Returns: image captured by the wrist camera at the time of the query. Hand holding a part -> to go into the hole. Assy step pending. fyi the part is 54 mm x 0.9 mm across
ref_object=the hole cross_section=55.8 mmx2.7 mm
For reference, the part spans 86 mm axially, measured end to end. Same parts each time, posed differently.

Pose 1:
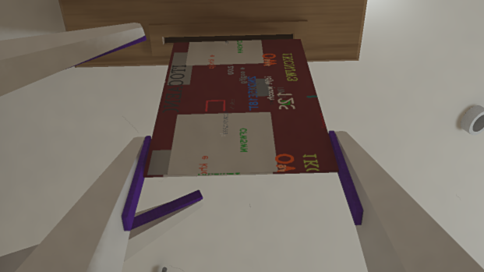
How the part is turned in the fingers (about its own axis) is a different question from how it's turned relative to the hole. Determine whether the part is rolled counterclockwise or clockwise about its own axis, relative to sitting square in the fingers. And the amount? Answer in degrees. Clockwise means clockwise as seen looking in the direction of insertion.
0°

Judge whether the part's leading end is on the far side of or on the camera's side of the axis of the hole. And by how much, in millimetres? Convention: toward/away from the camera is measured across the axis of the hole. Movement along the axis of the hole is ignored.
Camera's side, 0.2 mm

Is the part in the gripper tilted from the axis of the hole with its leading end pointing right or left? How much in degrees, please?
0°
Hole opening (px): (228, 39)
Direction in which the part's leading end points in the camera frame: [0.00, -0.57, 0.82]

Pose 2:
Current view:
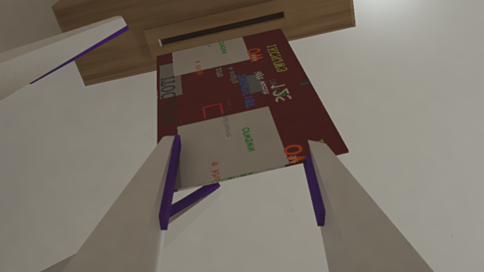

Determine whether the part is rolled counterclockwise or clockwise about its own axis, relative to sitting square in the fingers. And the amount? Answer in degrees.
Counterclockwise, 8°

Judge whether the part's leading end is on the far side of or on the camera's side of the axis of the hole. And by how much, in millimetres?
Far side, 2.7 mm

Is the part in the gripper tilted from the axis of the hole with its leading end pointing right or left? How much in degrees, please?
Left, 8°
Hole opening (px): (221, 29)
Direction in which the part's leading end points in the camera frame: [-0.13, -0.56, 0.82]

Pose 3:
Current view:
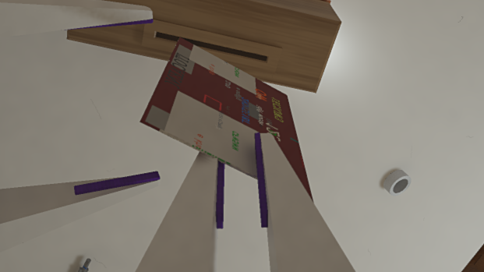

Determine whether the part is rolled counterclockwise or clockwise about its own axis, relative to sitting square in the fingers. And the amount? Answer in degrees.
Clockwise, 31°

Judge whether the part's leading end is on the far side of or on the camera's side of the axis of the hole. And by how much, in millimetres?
Camera's side, 1.3 mm

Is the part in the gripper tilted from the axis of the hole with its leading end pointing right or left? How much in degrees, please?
Right, 1°
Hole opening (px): (212, 47)
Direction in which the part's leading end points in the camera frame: [0.02, -0.42, 0.91]

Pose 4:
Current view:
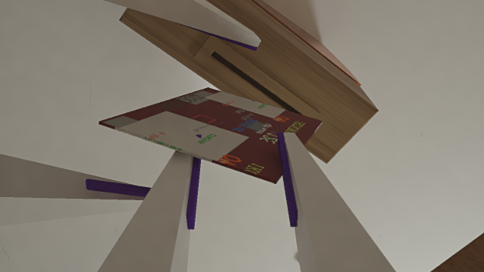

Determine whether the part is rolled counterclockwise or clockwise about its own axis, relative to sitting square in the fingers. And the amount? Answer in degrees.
Clockwise, 15°

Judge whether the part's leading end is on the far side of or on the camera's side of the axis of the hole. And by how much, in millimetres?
0.0 mm

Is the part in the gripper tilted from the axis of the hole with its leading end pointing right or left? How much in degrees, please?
Right, 17°
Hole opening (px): (258, 86)
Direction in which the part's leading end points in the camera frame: [0.32, -0.19, 0.93]
